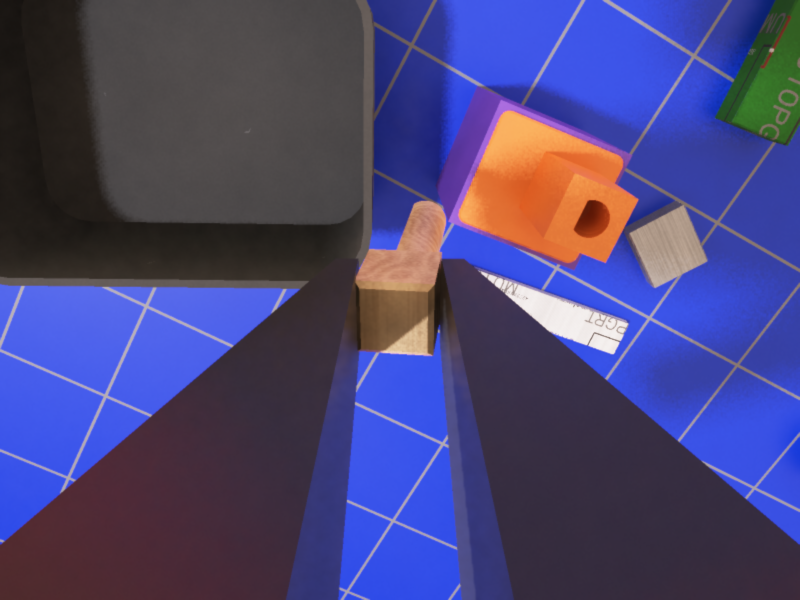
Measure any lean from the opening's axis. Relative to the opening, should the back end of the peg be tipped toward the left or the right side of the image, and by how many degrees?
Toward the right side, 9 degrees
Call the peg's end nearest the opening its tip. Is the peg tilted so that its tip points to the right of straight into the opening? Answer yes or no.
yes
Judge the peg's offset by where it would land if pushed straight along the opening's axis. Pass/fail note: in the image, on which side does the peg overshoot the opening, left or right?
Left
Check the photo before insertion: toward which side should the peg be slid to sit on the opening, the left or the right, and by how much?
The right, 43.6 mm
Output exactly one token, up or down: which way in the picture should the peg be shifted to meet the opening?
down
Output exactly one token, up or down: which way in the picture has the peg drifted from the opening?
up
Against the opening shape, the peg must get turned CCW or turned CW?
CW
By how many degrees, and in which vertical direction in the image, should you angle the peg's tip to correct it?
4° down
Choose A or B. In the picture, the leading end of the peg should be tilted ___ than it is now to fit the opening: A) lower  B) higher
A
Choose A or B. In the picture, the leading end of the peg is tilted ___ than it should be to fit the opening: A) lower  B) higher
B
